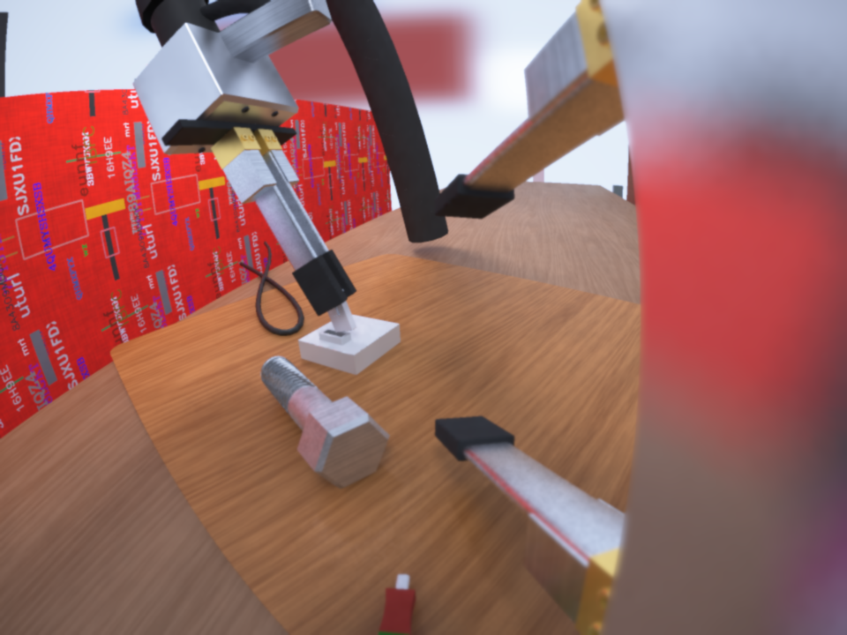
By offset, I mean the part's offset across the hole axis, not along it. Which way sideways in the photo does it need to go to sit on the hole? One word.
left
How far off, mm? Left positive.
-8 mm
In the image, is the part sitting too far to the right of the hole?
Yes
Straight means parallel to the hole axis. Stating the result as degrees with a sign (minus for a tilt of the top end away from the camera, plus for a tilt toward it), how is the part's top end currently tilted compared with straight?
-10°
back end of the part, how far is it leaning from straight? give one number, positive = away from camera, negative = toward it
+10°
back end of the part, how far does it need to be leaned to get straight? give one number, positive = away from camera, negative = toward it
-10°
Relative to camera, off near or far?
Near
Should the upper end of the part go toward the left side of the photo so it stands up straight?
No
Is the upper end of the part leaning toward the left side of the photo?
Yes
